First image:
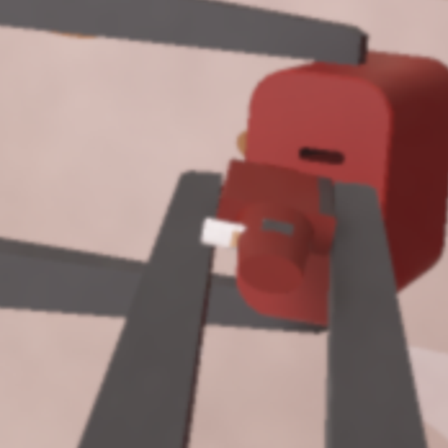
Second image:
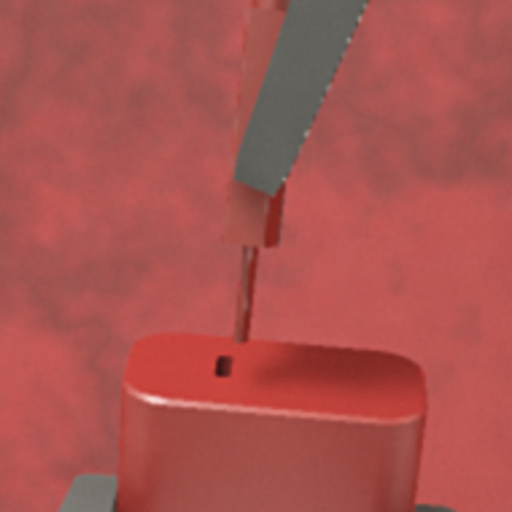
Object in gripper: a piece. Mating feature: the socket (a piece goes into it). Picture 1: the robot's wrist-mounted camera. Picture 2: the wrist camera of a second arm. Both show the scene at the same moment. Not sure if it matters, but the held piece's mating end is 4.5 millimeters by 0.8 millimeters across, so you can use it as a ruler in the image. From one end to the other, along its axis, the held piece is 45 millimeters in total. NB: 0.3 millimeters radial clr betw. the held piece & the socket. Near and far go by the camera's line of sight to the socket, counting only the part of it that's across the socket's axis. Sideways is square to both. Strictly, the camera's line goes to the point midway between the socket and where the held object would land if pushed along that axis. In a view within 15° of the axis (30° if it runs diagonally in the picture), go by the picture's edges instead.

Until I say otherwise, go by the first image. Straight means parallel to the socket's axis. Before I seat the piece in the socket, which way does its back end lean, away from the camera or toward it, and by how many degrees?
Toward the camera, by 15.5 degrees.
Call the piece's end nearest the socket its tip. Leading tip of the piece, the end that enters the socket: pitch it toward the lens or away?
Toward the lens
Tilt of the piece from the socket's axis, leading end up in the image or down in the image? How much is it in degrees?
up, 9.4°
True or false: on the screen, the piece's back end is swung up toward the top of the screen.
False
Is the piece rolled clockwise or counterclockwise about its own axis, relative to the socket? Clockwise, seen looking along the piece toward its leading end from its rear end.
clockwise
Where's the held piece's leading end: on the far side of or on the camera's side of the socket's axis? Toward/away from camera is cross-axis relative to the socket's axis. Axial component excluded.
far side
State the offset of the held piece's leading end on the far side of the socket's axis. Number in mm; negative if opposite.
3
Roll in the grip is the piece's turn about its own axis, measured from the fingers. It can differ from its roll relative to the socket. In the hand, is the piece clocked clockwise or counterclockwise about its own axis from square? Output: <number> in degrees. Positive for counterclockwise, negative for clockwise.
-7.1
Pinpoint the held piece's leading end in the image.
[279, 170]
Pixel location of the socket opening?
[321, 156]
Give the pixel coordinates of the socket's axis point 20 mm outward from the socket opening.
[257, 182]
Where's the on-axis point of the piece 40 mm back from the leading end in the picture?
[271, 259]
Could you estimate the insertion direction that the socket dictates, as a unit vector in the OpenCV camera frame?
[0.32, -0.15, 0.93]
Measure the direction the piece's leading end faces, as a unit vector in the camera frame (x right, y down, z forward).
[0.02, -0.21, 0.98]
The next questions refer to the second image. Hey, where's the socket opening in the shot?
[223, 366]
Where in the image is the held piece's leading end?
[240, 342]
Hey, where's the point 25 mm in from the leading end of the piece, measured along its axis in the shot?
[272, 44]
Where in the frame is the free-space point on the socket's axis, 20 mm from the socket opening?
[240, 145]
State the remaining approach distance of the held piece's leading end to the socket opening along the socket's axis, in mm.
4 mm
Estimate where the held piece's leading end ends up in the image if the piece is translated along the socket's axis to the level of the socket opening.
[237, 382]
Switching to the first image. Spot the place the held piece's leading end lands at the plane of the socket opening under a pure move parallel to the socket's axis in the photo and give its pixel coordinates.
[291, 165]
